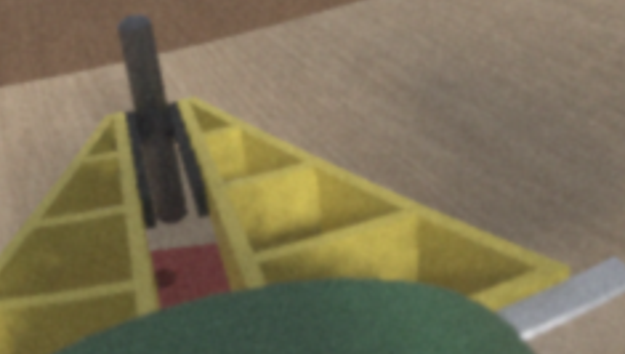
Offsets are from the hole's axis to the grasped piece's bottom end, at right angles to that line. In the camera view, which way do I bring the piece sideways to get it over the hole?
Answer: To the left
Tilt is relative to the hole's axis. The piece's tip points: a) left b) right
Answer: b
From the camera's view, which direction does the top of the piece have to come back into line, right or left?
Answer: Right
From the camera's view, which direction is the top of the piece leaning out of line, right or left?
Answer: Left
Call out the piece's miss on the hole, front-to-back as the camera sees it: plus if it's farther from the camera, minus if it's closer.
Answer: +9 mm
